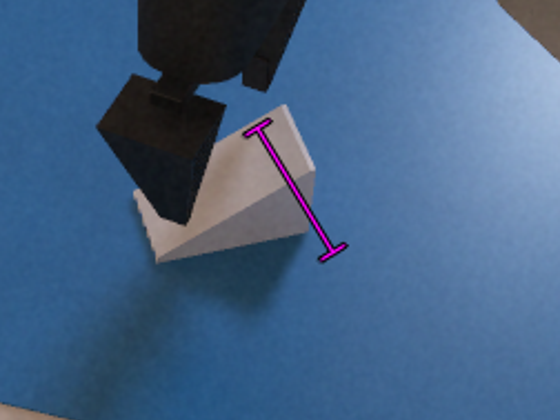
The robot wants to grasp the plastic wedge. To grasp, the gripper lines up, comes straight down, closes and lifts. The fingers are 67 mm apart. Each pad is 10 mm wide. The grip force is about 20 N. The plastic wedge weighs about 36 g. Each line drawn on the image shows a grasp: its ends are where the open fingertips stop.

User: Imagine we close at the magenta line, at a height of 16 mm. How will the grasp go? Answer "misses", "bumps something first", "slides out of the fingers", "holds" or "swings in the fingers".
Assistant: holds
